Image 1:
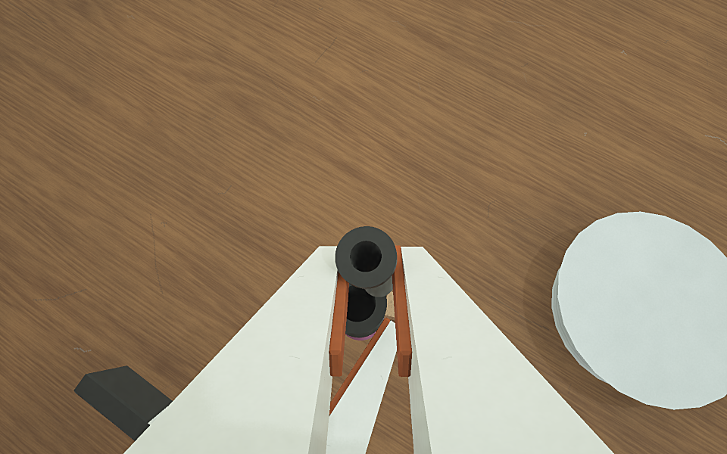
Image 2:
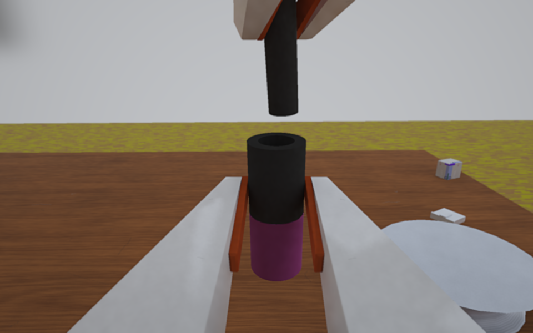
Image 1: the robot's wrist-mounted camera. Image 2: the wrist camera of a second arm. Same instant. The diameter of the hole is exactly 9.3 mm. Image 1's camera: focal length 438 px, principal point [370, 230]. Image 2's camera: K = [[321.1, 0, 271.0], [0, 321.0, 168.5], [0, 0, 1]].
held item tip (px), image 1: [379, 280]
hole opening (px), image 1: [357, 303]
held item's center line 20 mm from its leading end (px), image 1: [371, 267]
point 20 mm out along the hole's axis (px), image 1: [354, 290]
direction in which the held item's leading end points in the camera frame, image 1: [0.09, 0.24, 0.97]
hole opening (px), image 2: [276, 140]
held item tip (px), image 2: [283, 111]
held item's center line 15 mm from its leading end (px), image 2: [281, 51]
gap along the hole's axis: 5.7 mm
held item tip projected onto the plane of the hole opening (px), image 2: [283, 132]
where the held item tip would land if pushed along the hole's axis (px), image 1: [378, 284]

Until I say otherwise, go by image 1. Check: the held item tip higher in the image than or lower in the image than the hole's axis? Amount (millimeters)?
4.7 mm higher

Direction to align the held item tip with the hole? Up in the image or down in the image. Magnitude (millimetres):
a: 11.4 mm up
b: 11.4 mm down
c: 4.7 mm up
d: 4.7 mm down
d

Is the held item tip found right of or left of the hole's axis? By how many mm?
5.4 mm right

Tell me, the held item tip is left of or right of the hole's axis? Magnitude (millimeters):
5.4 mm right

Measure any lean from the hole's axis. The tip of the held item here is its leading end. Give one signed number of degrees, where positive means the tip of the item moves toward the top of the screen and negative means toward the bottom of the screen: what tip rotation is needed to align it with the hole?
-2

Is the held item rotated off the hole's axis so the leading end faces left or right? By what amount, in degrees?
5 deg right

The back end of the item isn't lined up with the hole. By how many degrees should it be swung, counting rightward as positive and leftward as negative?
+5°
